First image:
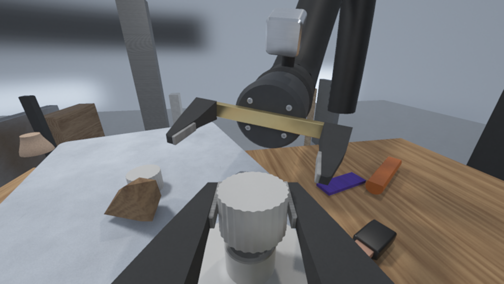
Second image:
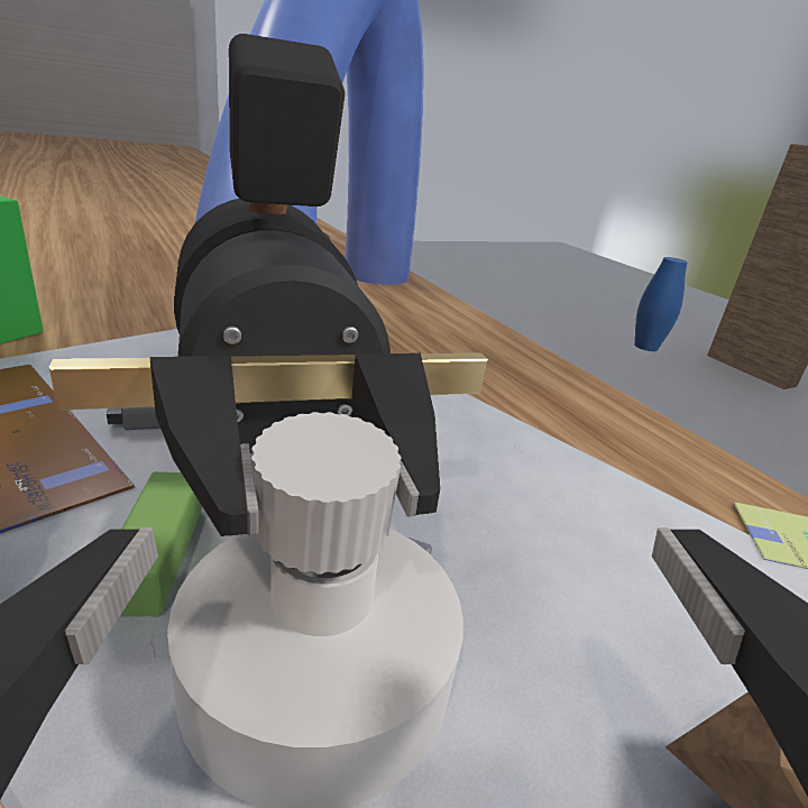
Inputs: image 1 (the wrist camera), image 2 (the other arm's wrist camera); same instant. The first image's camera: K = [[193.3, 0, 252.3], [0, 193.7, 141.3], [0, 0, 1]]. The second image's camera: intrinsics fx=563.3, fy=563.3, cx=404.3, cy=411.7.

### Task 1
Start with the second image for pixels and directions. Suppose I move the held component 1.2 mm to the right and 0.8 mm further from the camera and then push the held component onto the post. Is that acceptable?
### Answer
No. Tilt the held component's top 4° further from the camera, pivoting on its bottom. Then make that move, and slide it straight on.
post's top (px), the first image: [250, 238]
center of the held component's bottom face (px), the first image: [252, 224]
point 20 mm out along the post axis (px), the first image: [249, 206]
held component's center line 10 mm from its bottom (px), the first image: [252, 207]
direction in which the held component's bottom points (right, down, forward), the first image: [0.00, 0.95, 0.32]
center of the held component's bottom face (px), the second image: [322, 520]
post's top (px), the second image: [325, 546]
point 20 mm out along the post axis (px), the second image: [329, 478]
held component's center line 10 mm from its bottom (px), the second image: [325, 488]
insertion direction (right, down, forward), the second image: [-0.11, 0.88, 0.47]
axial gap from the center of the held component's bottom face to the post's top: 8.4 mm
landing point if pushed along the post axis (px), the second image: [320, 548]
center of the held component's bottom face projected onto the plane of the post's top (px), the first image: [252, 237]
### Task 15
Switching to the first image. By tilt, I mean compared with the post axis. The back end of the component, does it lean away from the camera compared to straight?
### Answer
Yes
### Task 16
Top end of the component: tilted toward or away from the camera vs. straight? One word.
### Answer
away
